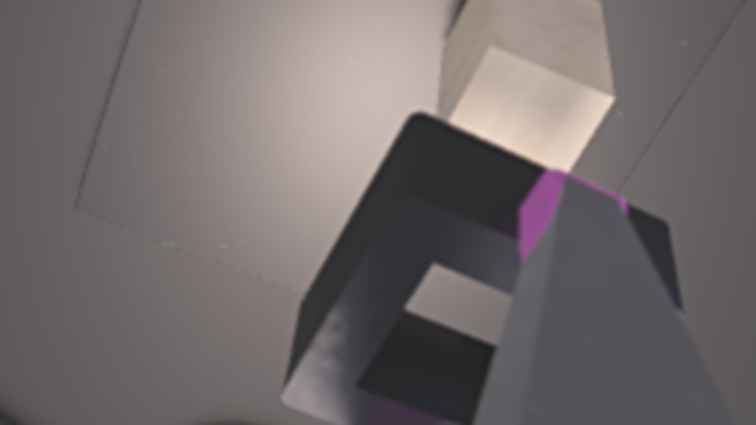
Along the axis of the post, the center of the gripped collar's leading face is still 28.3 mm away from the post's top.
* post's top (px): (522, 124)
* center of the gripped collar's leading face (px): (479, 268)
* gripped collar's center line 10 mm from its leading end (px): (477, 331)
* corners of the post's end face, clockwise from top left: (490, 45), (614, 98), (551, 198), (432, 150)
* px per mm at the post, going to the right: 7.9
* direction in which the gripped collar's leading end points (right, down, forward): [0.00, -0.62, 0.78]
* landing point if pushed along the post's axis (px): (483, 125)
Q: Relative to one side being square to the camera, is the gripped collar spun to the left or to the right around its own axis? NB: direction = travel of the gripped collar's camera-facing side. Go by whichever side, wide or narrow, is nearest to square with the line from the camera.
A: right
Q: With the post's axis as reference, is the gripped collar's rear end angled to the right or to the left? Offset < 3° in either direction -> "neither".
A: neither
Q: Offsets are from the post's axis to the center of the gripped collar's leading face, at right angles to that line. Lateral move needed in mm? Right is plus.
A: 5.0 mm
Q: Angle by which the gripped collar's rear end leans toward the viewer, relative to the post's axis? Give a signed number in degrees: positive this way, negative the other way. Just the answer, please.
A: 0.0
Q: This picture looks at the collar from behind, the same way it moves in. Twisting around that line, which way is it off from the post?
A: Clockwise.
